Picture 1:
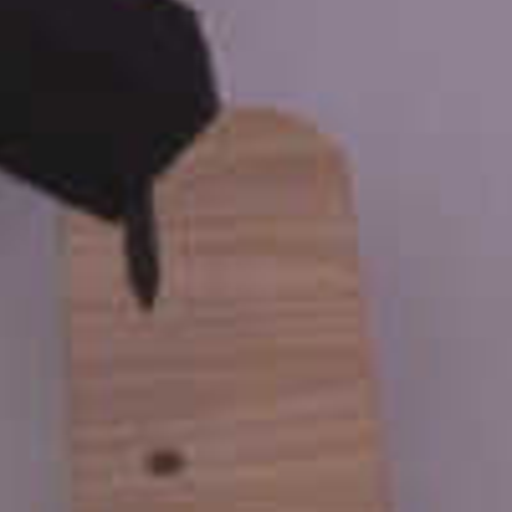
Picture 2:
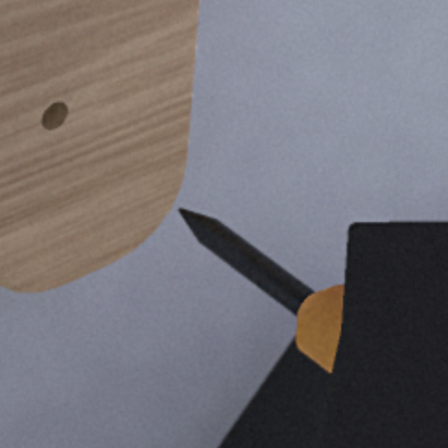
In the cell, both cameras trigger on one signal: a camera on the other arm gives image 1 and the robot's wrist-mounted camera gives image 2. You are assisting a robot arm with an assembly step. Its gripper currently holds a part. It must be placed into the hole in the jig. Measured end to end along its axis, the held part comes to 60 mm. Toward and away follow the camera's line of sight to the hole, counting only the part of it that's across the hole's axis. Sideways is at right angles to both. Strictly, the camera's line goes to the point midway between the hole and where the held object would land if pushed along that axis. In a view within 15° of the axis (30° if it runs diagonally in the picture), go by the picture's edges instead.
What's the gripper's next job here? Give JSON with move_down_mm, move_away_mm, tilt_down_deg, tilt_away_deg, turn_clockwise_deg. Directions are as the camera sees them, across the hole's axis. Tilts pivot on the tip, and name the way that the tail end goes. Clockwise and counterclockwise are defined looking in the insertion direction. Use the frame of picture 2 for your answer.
{"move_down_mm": 0.0, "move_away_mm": 0.0, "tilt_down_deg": 0, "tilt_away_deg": 0, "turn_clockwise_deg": 0}
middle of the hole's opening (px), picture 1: (164, 462)
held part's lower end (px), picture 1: (147, 313)
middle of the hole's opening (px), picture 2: (54, 115)
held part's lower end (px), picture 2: (179, 209)
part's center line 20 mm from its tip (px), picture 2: (330, 322)
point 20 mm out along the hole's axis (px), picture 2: (189, 217)
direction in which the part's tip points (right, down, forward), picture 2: [-0.73, -0.49, 0.47]
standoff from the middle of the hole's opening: 18.6 mm
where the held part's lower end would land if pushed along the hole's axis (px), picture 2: (54, 115)
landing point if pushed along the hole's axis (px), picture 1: (164, 462)
